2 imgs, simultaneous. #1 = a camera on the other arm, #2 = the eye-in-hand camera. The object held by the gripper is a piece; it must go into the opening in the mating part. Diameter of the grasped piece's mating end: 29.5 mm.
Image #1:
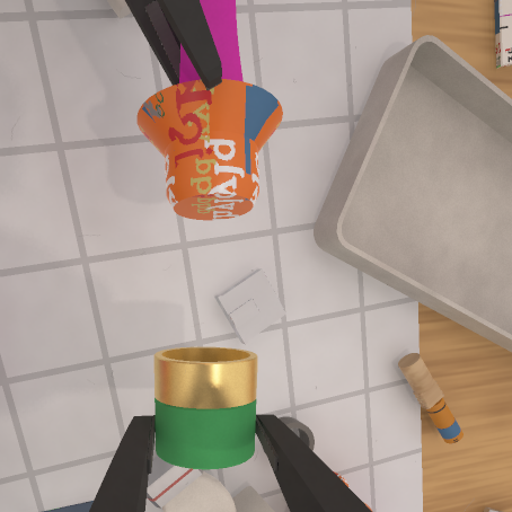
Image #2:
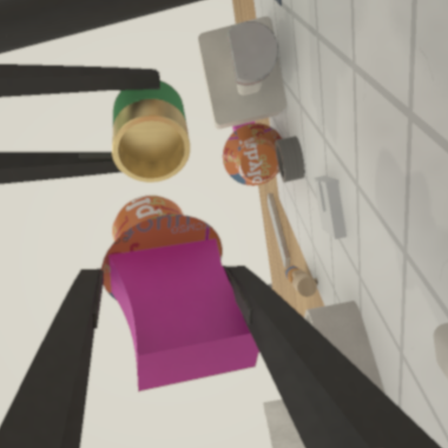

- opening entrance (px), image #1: (206, 354)
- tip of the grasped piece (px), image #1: (213, 208)
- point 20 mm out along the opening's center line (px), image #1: (206, 296)
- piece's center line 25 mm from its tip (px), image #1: (210, 127)
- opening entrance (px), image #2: (151, 151)
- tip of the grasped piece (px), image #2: (146, 221)
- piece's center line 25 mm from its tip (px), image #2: (162, 262)
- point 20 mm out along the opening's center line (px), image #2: (153, 176)
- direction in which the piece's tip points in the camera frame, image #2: [-0.26, -0.65, 0.71]
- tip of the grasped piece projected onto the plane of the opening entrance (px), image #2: (142, 154)
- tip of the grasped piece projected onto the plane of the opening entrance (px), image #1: (211, 356)
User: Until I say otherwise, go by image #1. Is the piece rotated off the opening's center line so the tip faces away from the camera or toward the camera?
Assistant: toward
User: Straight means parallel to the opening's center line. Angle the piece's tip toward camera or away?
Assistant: away
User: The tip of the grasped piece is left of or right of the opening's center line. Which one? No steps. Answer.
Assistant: right
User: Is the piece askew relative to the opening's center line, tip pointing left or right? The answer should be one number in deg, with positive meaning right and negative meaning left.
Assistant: 3
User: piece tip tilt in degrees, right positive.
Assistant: 3
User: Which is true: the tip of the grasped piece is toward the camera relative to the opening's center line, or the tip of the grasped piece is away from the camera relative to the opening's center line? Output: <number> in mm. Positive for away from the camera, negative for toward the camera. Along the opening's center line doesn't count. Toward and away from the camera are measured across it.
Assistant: -4
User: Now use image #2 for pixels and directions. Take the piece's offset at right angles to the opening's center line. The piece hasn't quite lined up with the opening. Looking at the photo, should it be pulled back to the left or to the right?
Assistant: It should be pulled back to the right.
